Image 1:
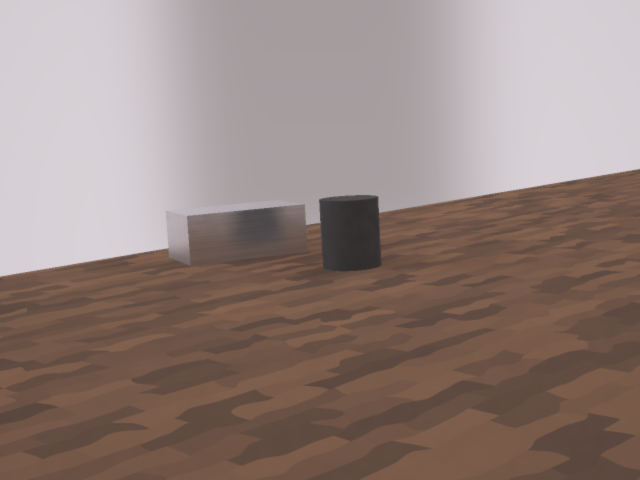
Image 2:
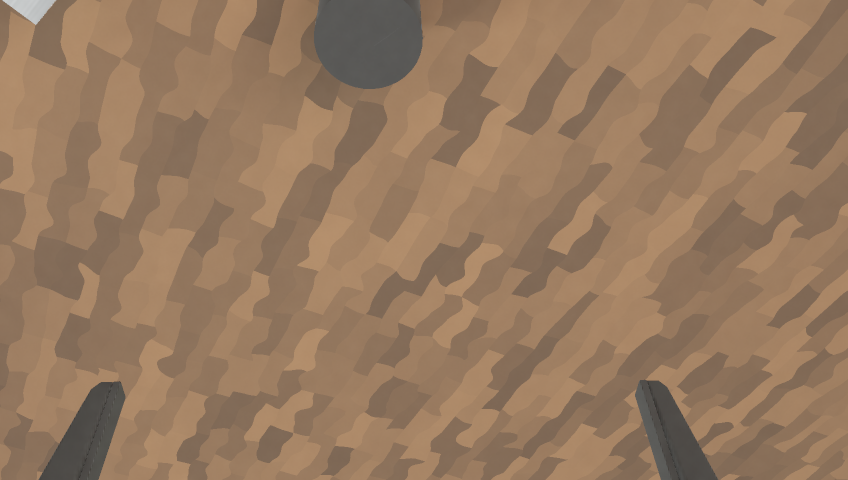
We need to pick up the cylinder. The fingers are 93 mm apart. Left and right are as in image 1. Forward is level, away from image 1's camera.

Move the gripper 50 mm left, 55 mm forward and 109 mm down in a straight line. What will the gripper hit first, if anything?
Nothing
